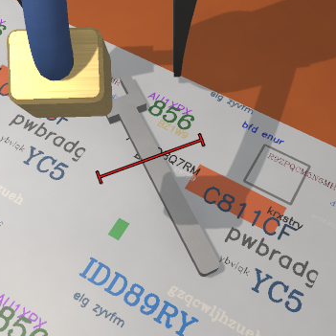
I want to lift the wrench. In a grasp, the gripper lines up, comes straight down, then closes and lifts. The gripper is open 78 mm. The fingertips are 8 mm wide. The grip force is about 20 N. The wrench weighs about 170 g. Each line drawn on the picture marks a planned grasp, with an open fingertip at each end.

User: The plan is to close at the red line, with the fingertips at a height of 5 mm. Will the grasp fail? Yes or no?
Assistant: No
